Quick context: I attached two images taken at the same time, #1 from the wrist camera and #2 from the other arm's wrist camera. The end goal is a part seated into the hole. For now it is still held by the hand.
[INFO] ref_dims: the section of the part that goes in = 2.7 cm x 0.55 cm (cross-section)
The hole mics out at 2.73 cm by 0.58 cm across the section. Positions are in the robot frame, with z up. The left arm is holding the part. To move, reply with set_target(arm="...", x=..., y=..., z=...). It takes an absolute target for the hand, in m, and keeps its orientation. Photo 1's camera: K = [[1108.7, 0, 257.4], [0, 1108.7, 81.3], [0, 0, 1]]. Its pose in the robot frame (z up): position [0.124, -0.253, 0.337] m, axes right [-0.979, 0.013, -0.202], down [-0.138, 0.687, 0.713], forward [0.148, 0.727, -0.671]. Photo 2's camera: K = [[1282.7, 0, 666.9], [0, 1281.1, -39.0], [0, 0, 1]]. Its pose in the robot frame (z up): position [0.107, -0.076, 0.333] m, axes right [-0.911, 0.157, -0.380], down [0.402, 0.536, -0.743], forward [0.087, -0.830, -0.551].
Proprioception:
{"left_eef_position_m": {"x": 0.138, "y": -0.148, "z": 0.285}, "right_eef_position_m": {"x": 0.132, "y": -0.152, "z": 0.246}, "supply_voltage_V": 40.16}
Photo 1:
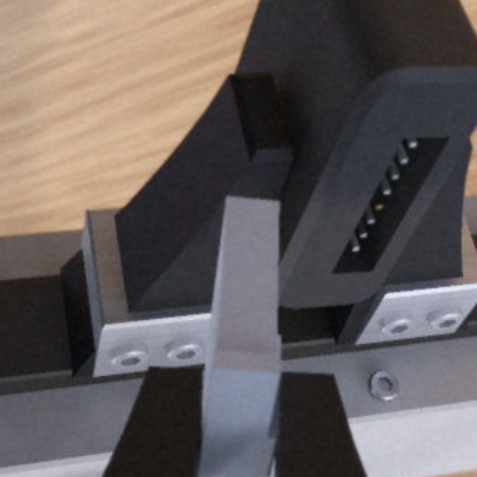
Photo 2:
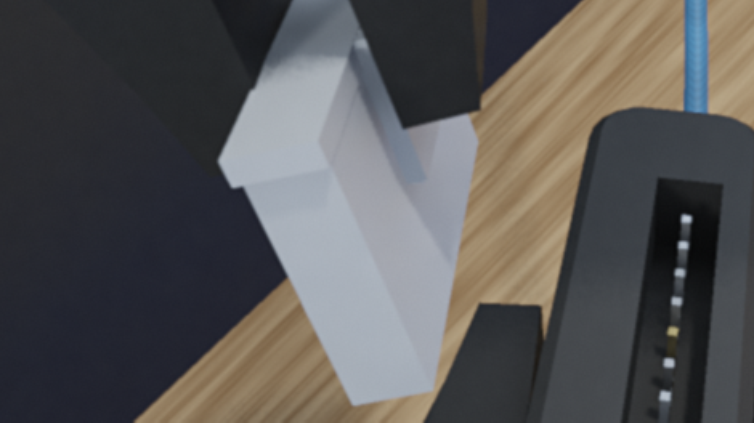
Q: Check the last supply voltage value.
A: 40.16 V
